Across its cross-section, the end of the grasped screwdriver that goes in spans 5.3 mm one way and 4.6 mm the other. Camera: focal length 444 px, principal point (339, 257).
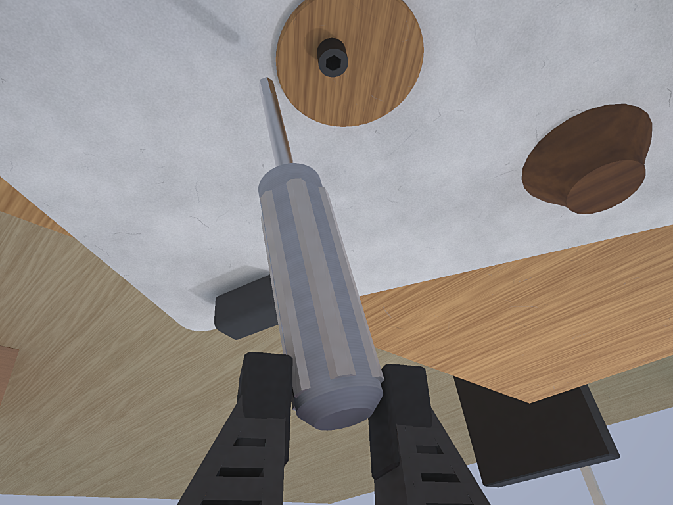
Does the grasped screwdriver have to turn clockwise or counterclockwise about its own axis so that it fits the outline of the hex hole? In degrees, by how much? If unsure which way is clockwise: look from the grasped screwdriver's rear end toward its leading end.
Counterclockwise, 9°

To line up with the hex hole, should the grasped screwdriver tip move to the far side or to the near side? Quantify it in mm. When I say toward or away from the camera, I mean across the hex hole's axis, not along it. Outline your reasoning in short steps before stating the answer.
Leading end at (265, 83), hex hole at (333, 63)
Gap along the axis ≈ 5.6 mm
Pushed straight in, it lands at (265, 74)
Its miss has a component of 5.1 px to the far side
Scale that way ≈ 2.65 px/mm
Offset = 5.1 / 2.65 = 1.9 mm
=> Near side, 1.9 mm

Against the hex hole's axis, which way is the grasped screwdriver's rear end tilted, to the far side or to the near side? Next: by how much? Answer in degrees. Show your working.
If it were straight, the grasped screwdriver would be seen about 32° from end-on
It's seen about 32° from end-on
Its rear end leans 32 - 32 = 0°
=> 0°

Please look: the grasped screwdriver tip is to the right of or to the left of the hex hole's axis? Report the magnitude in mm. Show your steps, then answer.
Leading end at (265, 83), hex hole at (333, 63)
Gap along the axis ≈ 5.6 mm
Pushed straight in, it lands at (265, 74)
Its miss has a component of 68.5 px left
Scale that way ≈ 2.82 px/mm
Offset = 68.5 / 2.82 = 24.3 mm
=> Left, 24.3 mm
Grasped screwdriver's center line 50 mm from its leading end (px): (288, 181)
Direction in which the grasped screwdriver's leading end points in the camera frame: [-0.22, -0.78, 0.58]
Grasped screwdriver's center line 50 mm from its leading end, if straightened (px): (268, 183)
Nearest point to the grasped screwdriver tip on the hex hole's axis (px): (335, 72)
